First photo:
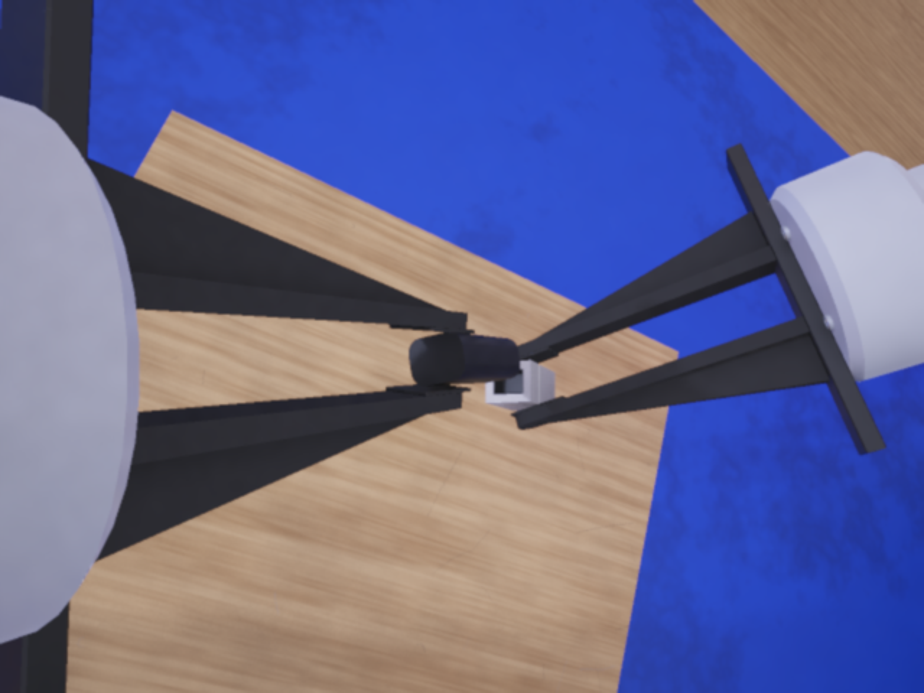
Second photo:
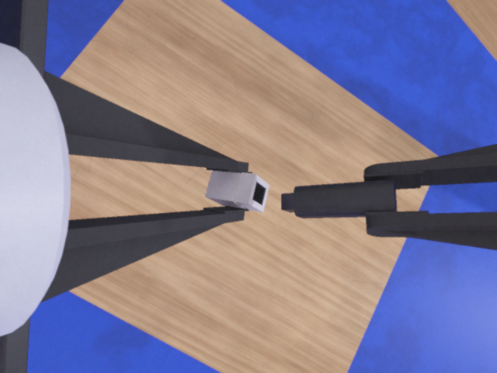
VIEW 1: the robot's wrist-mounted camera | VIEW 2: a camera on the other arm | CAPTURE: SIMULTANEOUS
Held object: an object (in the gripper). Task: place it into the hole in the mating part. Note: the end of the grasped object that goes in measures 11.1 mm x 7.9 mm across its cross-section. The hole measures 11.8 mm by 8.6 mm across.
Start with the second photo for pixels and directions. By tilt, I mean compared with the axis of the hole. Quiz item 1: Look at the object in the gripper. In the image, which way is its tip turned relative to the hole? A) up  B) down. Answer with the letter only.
B

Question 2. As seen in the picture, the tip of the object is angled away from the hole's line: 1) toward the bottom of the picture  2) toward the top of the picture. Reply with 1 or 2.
1

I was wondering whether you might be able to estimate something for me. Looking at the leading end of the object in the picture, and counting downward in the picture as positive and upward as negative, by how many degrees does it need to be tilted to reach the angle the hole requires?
-10°

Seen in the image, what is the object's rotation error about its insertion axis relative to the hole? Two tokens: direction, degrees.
anticlockwise 7

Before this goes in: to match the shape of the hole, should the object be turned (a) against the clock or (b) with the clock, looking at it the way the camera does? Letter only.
b

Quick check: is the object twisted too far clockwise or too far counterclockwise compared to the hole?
counterclockwise

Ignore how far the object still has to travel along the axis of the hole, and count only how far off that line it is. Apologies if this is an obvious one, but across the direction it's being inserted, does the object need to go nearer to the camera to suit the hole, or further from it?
further

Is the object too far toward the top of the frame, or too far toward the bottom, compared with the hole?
Too far toward the bottom

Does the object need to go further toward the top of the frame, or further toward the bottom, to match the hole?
Further toward the top

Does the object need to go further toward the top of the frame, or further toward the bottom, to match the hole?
Further toward the top

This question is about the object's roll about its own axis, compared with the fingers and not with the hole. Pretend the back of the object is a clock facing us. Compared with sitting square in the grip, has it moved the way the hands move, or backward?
It has moved backward, 15°.
